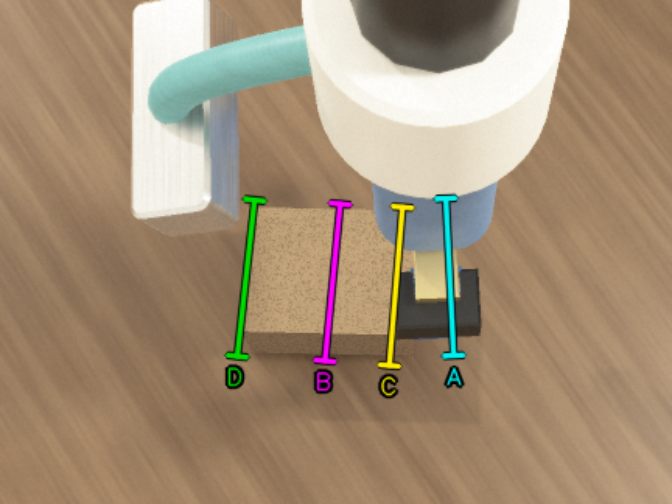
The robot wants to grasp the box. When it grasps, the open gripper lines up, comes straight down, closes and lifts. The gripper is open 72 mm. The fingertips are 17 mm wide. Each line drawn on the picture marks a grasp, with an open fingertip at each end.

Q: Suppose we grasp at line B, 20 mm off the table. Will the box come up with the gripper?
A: Yes
